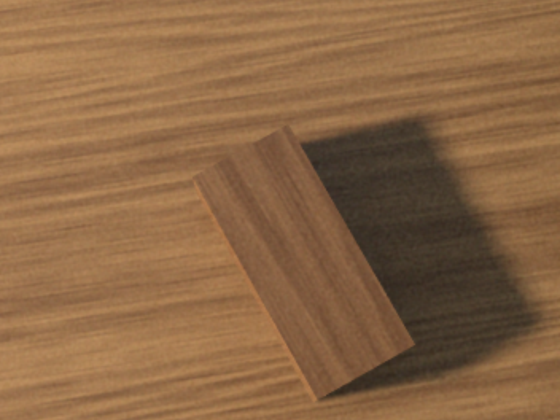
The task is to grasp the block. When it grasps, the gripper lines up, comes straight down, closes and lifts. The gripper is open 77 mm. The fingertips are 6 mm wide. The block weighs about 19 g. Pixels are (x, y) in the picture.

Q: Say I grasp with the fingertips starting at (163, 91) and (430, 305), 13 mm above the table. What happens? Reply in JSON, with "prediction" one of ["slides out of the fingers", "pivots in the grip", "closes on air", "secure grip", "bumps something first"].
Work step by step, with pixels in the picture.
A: Way in: clear.
The fingers overlap it by 11 mm from their tips.
They meet a corner or a slope.
That's too steep for friction to hold.
Answer: {"prediction": "slides out of the fingers"}
